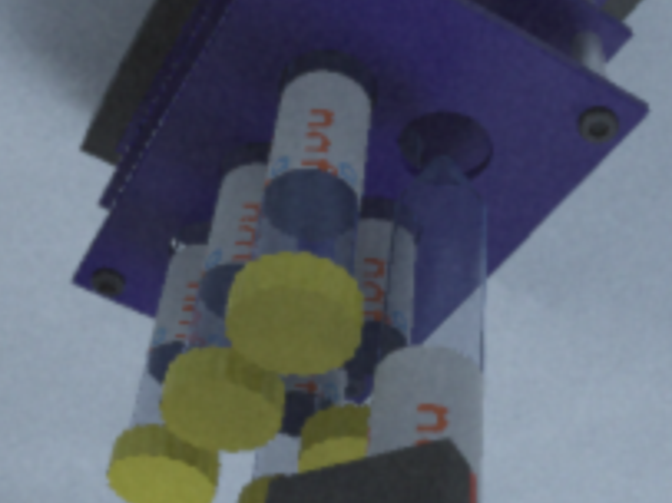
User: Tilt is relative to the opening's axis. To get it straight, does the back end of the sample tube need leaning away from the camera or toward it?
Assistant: Away from the camera

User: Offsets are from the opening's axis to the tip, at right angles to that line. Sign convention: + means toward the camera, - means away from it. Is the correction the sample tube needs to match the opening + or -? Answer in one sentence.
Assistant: The correction is -.

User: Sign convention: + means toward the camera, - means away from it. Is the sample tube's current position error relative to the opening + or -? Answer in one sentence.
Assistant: The error is +.

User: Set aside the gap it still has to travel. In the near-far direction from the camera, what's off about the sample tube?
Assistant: It's too near the camera.
